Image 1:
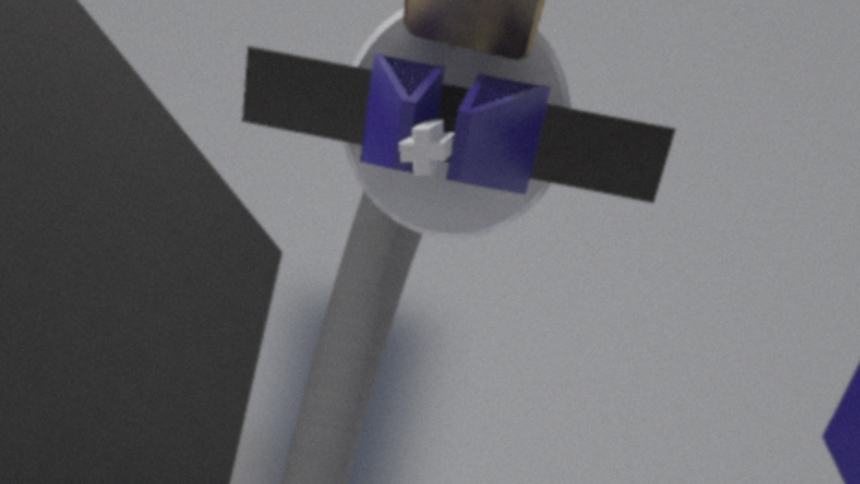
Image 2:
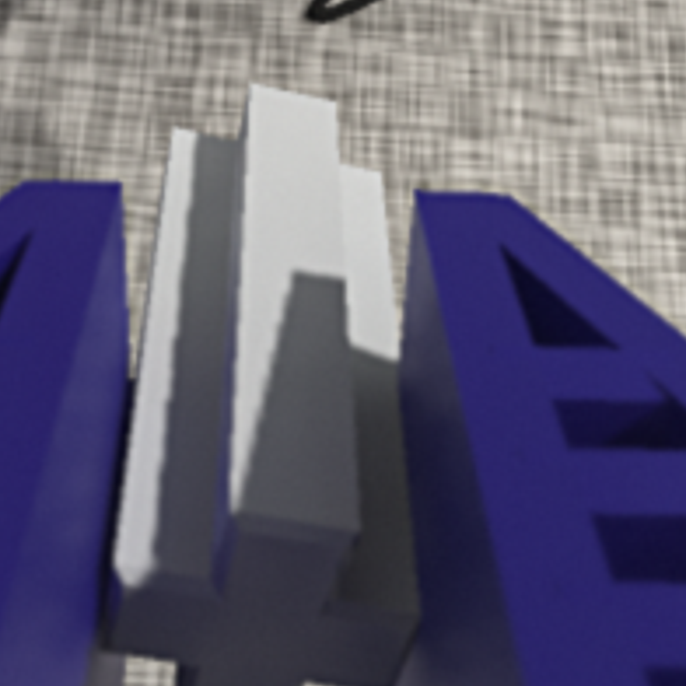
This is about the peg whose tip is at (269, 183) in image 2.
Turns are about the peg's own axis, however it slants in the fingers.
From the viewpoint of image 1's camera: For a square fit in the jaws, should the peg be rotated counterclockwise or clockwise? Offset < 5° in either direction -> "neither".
clockwise
